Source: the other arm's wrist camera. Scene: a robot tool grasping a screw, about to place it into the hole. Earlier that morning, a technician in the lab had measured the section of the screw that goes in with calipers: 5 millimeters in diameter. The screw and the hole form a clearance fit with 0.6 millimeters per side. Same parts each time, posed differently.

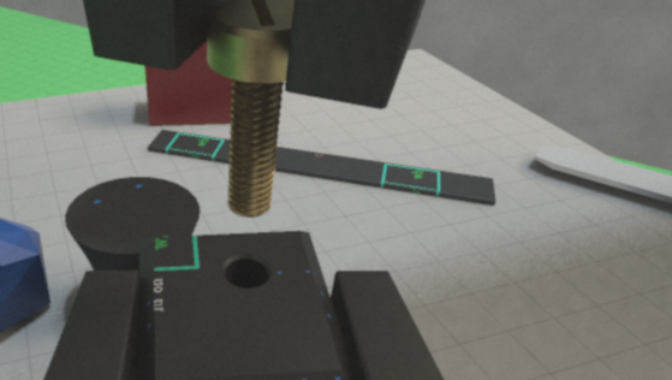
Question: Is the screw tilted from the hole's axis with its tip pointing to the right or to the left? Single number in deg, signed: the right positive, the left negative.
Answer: 0.0

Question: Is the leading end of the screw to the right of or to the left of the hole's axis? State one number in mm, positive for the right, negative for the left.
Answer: -0.3

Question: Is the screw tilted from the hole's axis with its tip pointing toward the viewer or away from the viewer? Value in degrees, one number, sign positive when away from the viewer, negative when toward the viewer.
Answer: 0.0

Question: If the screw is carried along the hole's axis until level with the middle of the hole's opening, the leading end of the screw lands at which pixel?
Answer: (241, 303)

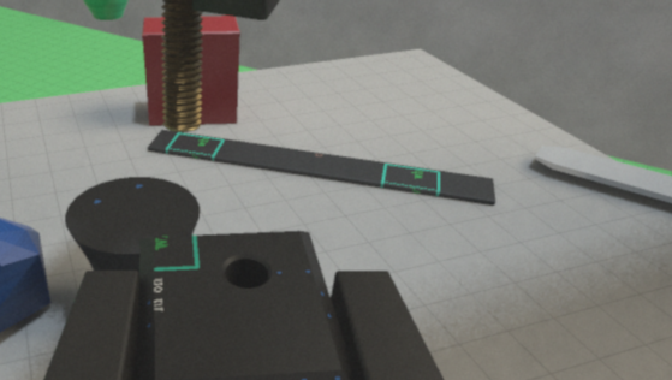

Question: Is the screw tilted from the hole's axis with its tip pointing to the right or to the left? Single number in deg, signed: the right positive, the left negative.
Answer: -1.2

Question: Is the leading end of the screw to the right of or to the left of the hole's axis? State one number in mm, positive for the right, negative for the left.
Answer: -9.1

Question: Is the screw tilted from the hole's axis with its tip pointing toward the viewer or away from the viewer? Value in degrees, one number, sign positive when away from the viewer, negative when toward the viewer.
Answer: -9.5

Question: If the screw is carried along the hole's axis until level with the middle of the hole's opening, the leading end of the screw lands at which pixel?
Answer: (185, 232)

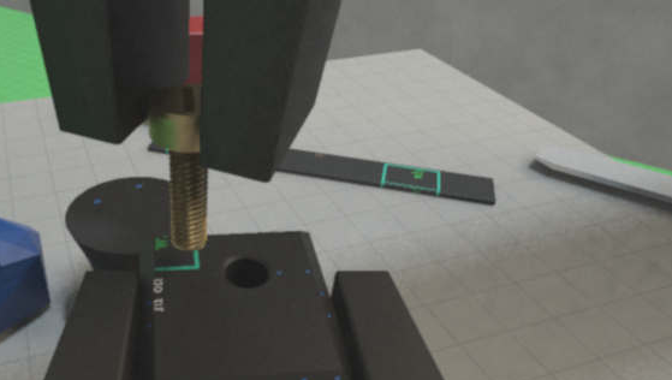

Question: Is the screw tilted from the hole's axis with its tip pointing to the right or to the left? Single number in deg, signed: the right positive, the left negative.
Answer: -0.8

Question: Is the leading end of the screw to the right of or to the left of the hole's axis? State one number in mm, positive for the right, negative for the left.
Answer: -8.2

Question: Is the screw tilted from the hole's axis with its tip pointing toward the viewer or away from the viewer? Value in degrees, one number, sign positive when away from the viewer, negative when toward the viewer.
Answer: -2.3

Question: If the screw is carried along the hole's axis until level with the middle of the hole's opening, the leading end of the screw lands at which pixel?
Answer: (189, 261)

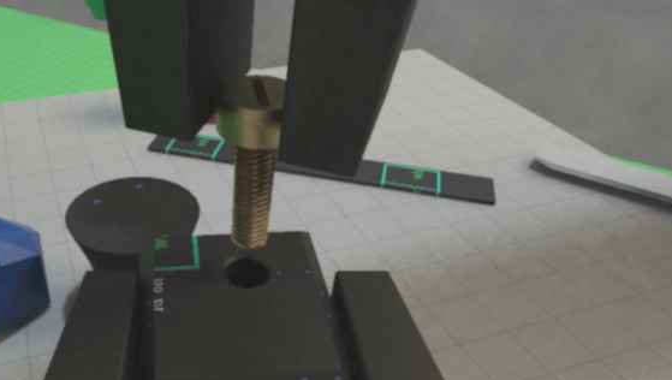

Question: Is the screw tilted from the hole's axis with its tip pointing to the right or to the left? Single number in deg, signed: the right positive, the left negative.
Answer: 0.0

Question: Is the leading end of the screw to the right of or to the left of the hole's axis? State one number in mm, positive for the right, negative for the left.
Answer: 0.0

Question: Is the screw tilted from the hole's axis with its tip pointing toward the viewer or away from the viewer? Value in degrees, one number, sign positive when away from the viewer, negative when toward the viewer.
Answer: 0.0

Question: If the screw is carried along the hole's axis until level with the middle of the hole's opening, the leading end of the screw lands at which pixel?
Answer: (246, 270)

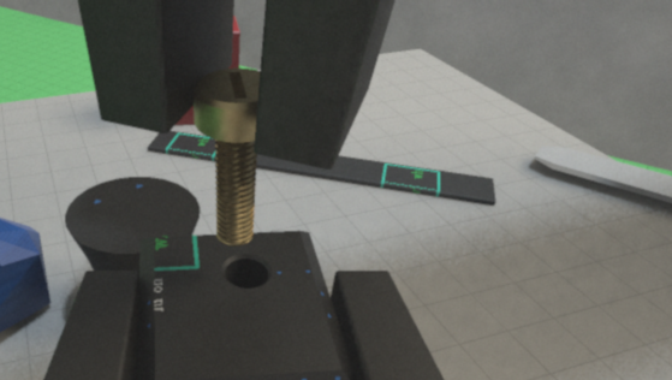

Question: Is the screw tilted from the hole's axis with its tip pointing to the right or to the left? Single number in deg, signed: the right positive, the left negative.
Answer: 1.4

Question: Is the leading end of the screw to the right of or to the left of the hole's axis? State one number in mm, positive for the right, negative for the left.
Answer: -1.9

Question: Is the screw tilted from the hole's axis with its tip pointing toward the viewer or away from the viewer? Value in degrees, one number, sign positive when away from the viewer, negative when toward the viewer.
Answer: -0.5

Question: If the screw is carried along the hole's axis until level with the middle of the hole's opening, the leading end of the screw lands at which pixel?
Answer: (232, 272)

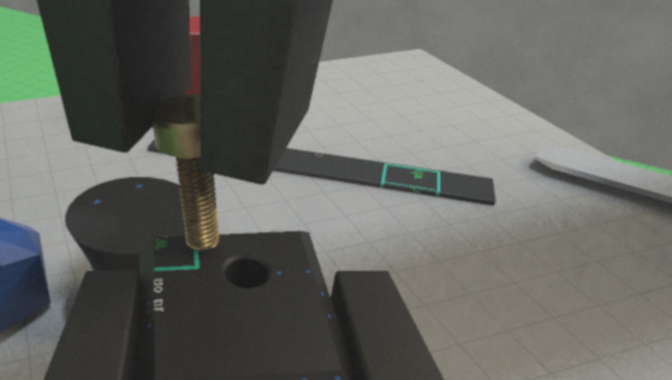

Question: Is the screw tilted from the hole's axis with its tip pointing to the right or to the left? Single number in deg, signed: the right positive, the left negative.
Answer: 4.8

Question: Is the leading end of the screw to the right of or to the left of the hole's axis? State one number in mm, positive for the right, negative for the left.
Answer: -6.5

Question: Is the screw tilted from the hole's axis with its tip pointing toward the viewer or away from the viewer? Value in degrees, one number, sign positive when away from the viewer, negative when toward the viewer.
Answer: -2.5

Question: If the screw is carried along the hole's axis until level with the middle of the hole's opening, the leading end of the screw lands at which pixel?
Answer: (202, 245)

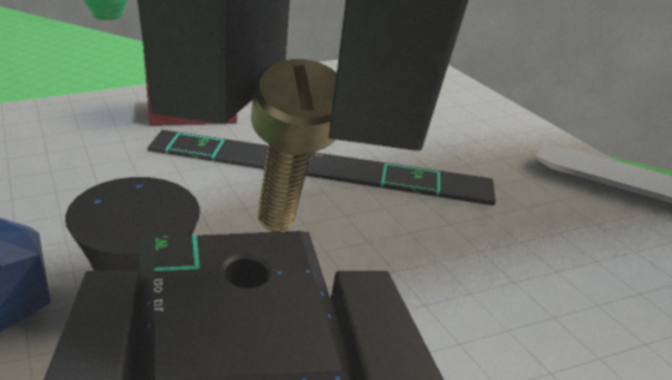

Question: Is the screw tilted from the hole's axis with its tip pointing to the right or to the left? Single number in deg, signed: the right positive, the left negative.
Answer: -3.0

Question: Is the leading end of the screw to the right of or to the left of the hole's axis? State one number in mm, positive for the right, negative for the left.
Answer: 3.2

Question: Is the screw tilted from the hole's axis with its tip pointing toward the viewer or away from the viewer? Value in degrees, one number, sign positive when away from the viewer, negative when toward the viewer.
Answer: 14.1

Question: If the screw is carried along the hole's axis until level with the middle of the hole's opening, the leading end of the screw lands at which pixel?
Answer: (269, 270)
